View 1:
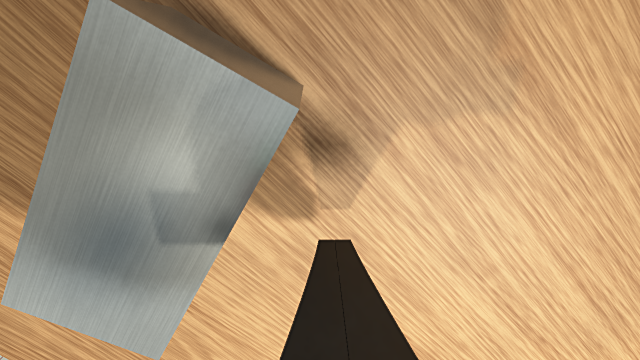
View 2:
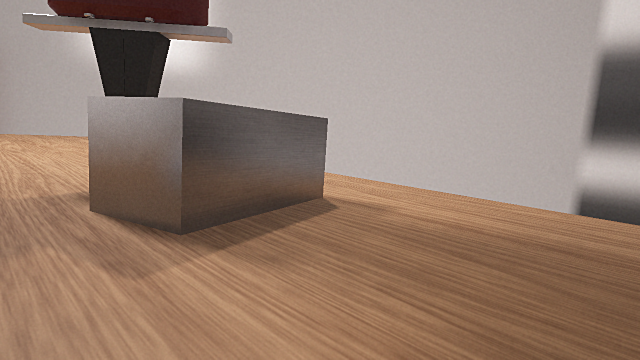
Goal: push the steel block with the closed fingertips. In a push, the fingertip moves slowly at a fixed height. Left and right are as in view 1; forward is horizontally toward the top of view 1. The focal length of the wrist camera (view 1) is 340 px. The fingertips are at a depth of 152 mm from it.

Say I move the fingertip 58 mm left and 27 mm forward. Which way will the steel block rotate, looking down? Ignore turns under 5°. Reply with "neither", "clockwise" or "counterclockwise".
neither
